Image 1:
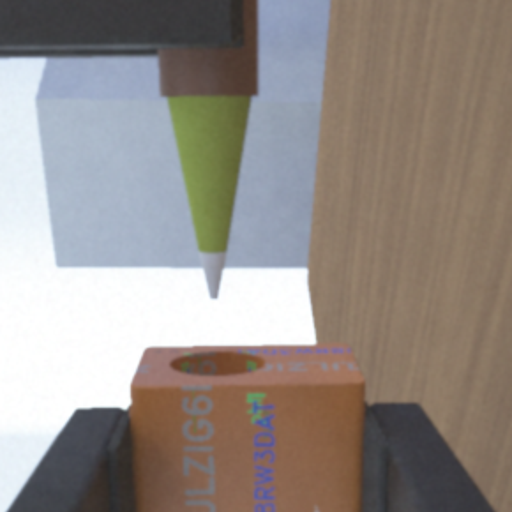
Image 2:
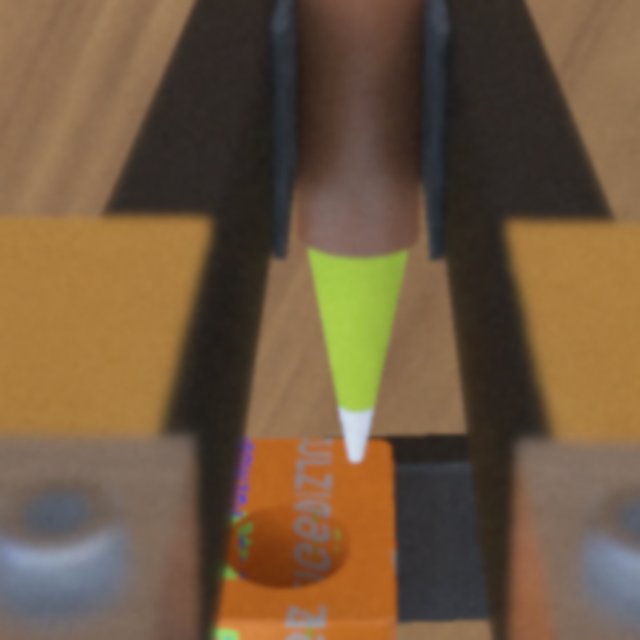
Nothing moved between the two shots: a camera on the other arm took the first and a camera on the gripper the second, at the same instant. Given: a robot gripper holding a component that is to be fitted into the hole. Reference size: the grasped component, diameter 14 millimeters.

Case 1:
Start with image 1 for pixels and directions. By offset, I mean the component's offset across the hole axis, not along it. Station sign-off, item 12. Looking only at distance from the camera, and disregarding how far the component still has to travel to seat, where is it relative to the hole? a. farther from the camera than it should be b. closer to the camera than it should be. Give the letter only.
b

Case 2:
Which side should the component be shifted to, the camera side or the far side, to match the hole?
The far side, 8.2 mm.
